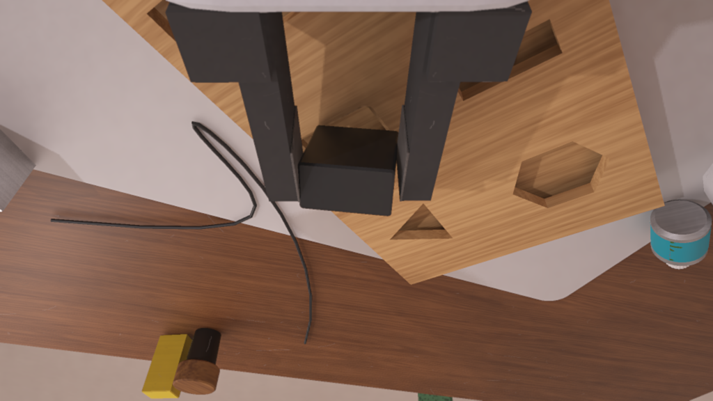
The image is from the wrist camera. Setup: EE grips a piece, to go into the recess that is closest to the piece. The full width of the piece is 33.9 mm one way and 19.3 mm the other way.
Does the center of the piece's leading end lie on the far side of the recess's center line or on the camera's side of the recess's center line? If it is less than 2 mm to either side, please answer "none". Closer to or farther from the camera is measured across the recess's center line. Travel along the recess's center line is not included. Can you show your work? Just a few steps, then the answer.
Leading end at (356, 148), recess at (345, 142)
Gap along the axis ≈ 4.1 mm
Pushed straight in, it lands at (356, 142)
Its miss has a component of 1.2 px towards the camera
Scale that way ≈ 1.79 px/mm
Offset = 1.2 / 1.79 = 0.7 mm
=> none
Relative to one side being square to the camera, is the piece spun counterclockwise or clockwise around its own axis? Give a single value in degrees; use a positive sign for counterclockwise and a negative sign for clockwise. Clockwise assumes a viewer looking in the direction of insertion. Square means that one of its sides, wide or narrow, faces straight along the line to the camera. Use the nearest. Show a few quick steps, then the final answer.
Across its leading end, its midline runs from (318, 145) to (395, 151)
Square to the camera, that would run from (319, 138) to (394, 158)
So it's rolled about 12° counterclockwise
=> 12
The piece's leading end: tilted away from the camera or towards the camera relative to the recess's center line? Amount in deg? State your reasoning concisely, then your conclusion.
If it were straight, the piece would be seen about 42° from end-on
It's seen about 27° from end-on
Its tail end leans 42 - 27 = 15° towards the camera, so its leading end points away from the camera
=> 15° away
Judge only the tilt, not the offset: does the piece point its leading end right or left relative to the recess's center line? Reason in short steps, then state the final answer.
Leading end at (356, 148)
30 mm back along its center line: (346, 185)
If it were straight, that would be at (354, 202)
The difference has a component of 8.9 px left
At about 2.73 px/mm, that's 8.9 / 2.73 = 3.3 mm
Its tail end leans asin(3.3 / 30) = 6° that way, so its leading end points right
=> Right
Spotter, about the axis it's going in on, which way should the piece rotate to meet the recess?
Counterclockwise
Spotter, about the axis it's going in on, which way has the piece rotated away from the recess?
Clockwise
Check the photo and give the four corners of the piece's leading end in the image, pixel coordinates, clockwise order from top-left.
(318, 125), (397, 131), (393, 170), (318, 164)
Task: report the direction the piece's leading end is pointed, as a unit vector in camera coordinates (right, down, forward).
[0.13, -0.53, 0.84]
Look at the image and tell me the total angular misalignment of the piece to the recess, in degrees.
17
